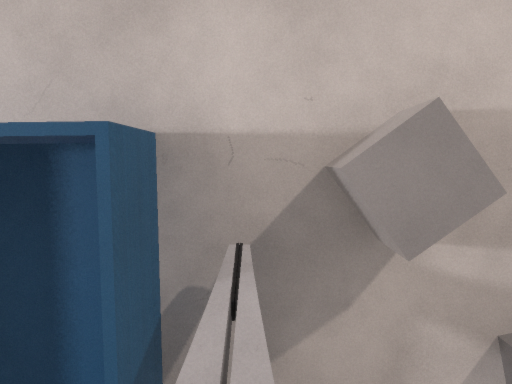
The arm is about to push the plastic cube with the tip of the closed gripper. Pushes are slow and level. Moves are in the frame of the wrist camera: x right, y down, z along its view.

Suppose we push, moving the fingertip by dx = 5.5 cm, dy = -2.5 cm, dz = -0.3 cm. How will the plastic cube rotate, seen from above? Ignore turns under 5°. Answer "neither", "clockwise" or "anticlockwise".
neither

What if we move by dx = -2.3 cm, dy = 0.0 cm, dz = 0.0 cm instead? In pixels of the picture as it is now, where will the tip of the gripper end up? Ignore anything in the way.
(180, 251)

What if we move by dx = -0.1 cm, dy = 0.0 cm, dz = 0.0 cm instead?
(238, 251)

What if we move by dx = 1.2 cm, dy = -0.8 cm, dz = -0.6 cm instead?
(270, 232)
